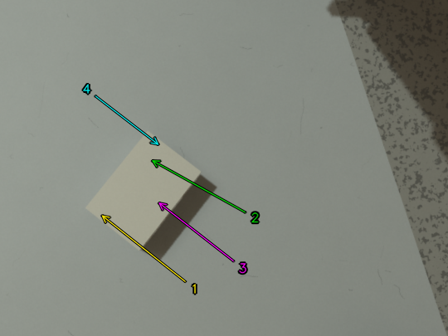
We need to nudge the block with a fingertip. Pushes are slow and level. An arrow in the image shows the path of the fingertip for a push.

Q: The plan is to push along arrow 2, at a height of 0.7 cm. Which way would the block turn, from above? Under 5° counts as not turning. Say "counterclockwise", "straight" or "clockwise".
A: counterclockwise
